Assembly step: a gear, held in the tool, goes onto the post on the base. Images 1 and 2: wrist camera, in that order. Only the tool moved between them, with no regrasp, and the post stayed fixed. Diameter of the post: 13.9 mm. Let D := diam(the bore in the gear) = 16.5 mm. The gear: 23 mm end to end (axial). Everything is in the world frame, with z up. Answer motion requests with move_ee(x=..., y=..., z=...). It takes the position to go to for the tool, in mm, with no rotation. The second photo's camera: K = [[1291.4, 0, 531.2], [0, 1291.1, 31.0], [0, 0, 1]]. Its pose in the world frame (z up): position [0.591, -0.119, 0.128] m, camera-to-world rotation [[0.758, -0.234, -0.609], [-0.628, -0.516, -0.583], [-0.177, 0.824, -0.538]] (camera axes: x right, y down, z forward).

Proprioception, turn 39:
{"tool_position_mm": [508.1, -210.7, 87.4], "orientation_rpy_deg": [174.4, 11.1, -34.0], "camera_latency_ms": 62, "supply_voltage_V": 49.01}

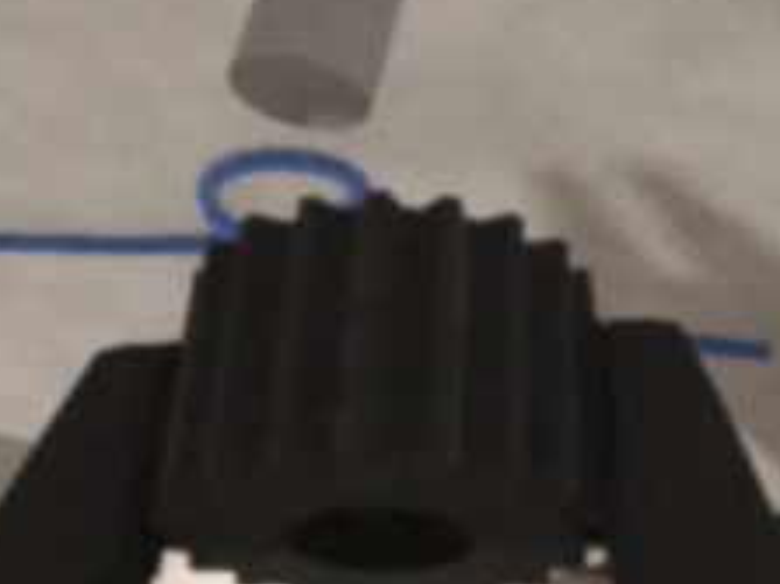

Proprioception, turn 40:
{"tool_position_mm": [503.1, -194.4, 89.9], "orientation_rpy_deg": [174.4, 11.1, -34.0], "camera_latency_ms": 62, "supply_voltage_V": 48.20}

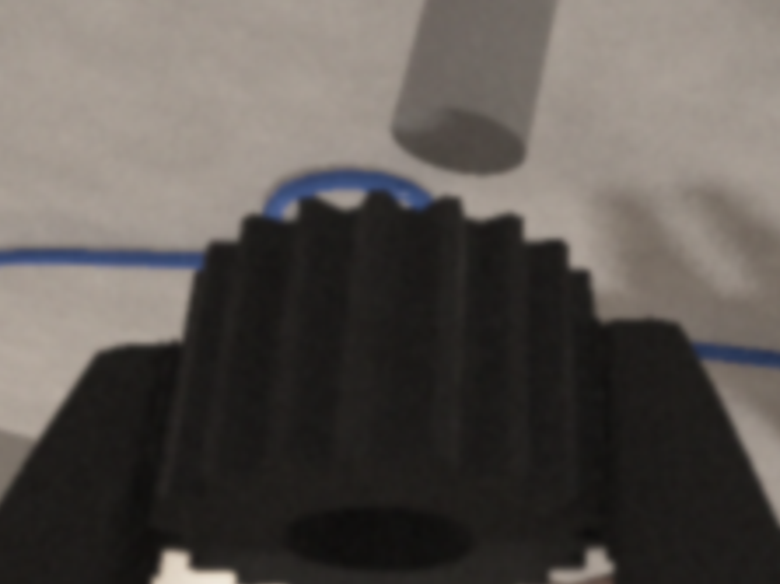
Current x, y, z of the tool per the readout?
[503.1, -194.4, 89.9]
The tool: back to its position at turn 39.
move_ee(x=508.1, y=-210.7, z=87.4)
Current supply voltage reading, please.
48.20 V
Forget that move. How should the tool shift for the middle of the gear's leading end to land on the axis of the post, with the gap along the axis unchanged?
move_ee(x=506.5, y=-194.4, z=89.9)
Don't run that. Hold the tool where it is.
move_ee(x=503.1, y=-194.4, z=89.9)
